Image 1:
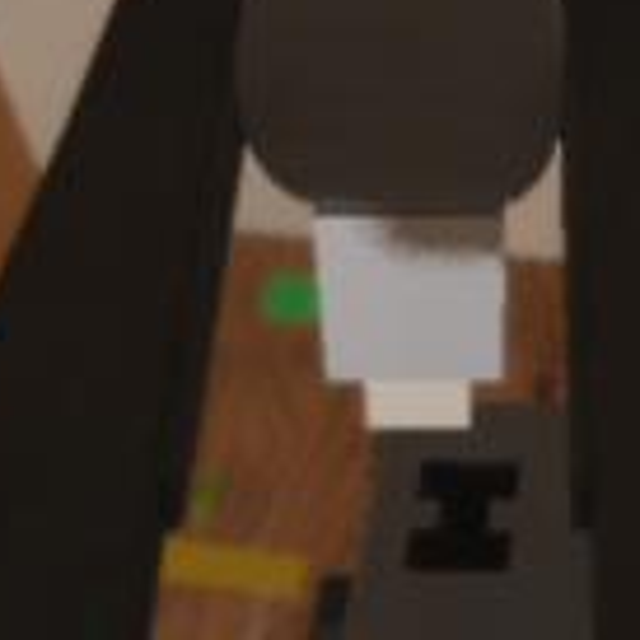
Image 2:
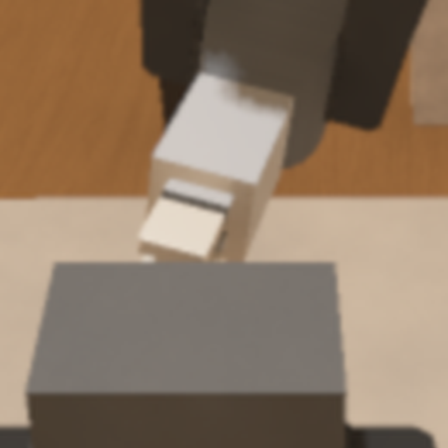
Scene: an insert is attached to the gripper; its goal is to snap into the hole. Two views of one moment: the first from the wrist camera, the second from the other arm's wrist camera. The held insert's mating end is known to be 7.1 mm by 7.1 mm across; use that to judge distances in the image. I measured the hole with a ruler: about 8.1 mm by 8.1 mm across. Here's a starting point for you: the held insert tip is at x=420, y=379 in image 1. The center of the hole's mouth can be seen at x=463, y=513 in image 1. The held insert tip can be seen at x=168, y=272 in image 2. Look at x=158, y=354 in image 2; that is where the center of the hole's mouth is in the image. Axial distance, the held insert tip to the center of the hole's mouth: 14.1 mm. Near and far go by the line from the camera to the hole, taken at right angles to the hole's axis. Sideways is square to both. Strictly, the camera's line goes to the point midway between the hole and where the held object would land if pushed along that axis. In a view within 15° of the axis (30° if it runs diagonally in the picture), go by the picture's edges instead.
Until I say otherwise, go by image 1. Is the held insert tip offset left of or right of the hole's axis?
right
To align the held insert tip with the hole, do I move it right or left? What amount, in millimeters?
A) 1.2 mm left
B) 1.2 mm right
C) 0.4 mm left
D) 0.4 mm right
A
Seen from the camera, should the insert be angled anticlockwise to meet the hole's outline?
No
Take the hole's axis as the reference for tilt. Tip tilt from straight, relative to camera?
9° away from the camera.
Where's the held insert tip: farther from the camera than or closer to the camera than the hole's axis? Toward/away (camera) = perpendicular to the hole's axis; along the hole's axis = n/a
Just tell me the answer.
farther
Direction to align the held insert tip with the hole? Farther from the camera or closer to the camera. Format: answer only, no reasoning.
closer
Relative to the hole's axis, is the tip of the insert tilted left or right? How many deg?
12° left
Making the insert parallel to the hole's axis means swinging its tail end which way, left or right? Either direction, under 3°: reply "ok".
left
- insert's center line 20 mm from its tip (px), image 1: x=416, y=212
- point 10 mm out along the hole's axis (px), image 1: x=429, y=440
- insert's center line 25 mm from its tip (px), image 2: x=234, y=139
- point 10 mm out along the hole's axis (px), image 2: x=165, y=282
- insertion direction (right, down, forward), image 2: [0.01, 0.53, -0.85]
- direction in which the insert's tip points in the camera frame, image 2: [-0.24, 0.52, -0.82]
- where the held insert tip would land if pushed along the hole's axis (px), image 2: x=159, y=372
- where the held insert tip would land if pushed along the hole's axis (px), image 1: x=467, y=484
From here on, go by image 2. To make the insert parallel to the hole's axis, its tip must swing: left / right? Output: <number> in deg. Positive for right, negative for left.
14
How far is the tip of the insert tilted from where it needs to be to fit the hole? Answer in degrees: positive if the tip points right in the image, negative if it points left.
-14°
